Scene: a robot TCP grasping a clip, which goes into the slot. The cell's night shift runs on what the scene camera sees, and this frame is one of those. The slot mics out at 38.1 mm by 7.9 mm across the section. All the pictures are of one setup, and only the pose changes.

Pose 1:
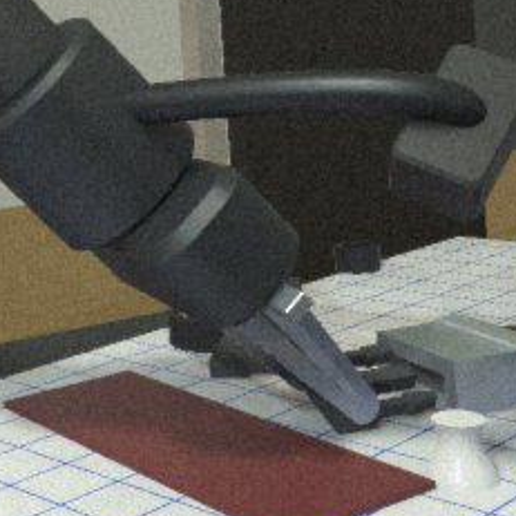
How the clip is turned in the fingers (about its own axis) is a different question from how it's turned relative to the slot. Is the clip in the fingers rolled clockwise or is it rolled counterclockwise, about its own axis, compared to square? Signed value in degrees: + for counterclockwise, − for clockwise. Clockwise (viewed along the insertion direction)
-23
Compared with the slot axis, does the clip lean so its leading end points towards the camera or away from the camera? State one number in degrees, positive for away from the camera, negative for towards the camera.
0
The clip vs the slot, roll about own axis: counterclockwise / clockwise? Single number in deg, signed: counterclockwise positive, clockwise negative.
-23
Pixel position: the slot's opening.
(414, 372)
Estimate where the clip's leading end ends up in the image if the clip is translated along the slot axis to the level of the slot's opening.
(418, 374)

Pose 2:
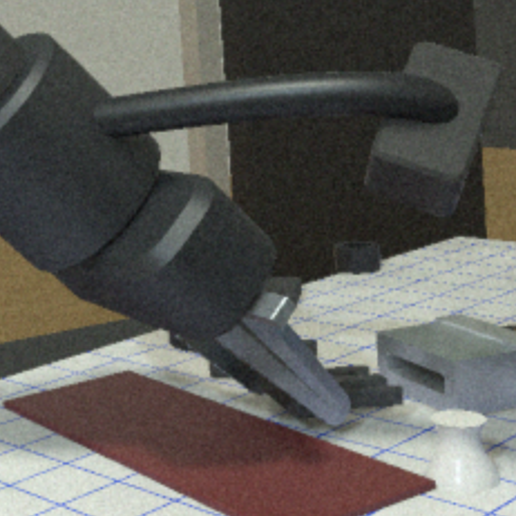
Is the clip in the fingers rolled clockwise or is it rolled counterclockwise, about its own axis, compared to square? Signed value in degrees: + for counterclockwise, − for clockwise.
-1
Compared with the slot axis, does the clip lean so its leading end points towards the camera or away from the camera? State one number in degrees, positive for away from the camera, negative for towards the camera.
-7
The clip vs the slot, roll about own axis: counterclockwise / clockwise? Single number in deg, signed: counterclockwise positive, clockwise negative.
0
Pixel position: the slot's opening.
(414, 372)
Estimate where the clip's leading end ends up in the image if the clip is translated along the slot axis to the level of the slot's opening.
(418, 378)

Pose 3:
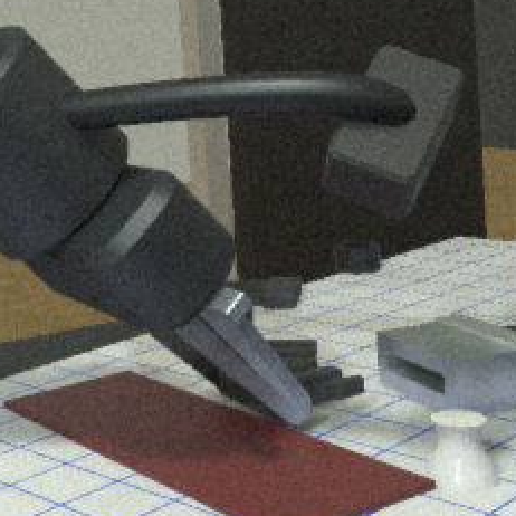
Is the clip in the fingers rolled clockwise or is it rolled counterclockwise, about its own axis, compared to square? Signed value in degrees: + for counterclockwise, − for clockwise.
0
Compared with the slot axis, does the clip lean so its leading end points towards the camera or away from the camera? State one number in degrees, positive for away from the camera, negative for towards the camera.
5
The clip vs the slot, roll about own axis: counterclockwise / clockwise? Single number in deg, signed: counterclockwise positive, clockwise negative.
0
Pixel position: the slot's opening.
(414, 372)
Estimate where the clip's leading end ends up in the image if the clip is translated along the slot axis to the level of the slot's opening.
(394, 365)
